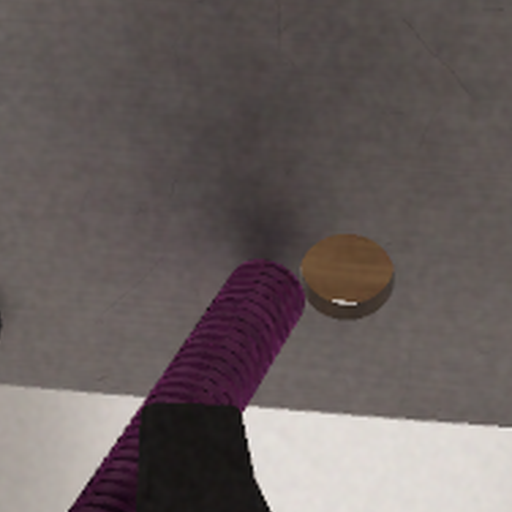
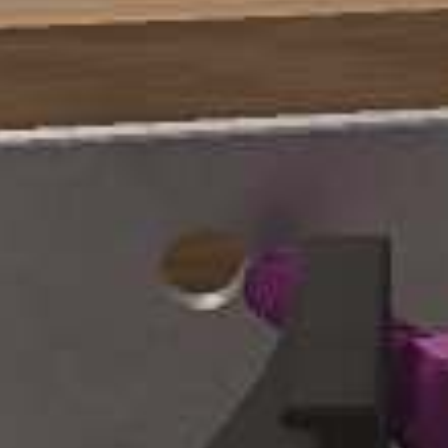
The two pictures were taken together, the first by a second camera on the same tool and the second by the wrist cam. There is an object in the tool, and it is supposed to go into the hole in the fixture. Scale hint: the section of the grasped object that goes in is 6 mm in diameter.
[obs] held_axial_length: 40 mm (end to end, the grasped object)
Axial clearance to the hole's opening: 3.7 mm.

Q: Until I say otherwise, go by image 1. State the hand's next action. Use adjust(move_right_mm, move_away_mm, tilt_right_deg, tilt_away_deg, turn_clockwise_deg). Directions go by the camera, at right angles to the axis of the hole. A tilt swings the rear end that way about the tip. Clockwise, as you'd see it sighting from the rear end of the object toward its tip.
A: adjust(5.6, 0.1, 16, -8, 0)
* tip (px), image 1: [267, 292]
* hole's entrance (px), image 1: [346, 277]
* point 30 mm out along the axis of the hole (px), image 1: [341, 498]
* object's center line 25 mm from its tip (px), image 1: [131, 504]
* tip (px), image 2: [275, 282]
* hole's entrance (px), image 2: [203, 268]
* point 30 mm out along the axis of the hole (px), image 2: [221, 436]
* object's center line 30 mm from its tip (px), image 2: [422, 382]
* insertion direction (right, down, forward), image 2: [-0.19, -0.23, 0.95]
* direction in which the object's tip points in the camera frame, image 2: [-0.45, -0.08, 0.89]
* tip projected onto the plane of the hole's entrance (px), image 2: [272, 265]
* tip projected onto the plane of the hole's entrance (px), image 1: [270, 270]
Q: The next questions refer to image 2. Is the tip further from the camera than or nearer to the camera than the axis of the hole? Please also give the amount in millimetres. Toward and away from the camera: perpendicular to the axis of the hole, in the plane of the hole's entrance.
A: further, 0.7 mm
